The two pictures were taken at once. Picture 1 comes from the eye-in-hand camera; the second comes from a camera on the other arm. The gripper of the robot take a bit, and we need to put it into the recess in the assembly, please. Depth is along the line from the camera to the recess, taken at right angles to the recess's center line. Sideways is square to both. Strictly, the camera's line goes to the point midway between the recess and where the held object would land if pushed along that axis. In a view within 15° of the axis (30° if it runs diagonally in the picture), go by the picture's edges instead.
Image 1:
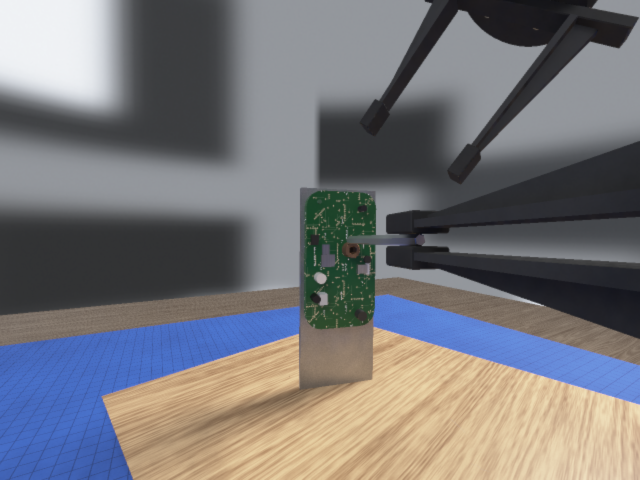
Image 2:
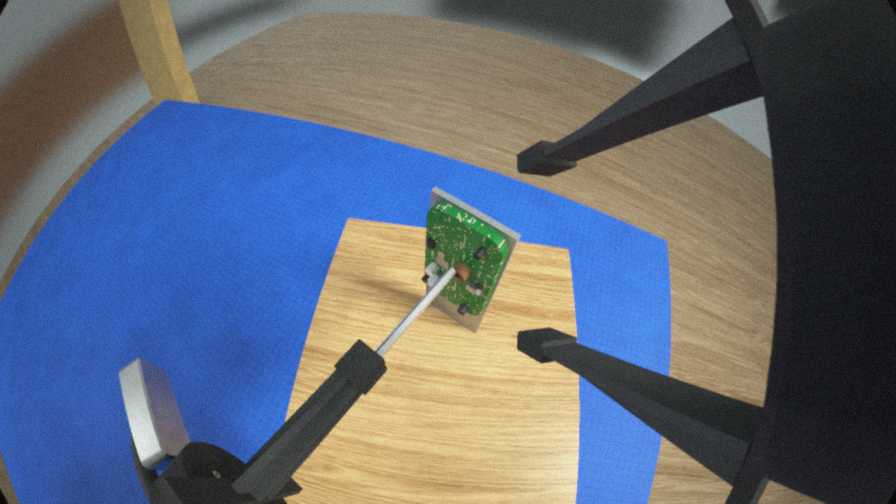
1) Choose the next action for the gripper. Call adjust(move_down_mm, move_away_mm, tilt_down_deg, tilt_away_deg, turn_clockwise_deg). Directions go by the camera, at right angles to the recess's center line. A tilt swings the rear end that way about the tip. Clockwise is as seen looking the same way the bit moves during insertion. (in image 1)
adjust(7.0, 4.4, 2, 0, 13)

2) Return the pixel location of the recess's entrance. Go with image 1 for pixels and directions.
(353, 250)

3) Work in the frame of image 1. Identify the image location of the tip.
(349, 239)

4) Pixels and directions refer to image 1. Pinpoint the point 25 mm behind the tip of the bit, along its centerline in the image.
(364, 239)

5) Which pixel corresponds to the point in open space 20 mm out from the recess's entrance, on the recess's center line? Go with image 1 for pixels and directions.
(364, 252)

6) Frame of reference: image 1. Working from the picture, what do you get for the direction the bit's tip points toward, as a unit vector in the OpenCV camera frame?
[-0.27, 0.00, 0.96]

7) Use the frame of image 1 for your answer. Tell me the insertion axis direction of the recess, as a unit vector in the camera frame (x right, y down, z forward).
[-0.27, -0.03, 0.96]

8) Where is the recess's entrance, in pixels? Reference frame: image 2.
(457, 276)

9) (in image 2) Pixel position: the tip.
(452, 270)

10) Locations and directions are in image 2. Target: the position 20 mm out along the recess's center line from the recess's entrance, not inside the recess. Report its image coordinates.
(439, 298)

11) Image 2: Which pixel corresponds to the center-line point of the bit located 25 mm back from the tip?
(428, 297)

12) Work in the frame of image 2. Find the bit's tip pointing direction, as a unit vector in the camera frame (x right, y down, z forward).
[0.57, -0.63, 0.53]

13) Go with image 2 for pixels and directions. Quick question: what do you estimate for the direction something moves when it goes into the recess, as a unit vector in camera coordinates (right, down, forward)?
[0.58, -0.65, 0.50]

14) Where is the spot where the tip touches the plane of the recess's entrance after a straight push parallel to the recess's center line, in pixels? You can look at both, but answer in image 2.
(454, 267)

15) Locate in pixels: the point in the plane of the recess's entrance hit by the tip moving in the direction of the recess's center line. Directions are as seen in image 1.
(348, 239)
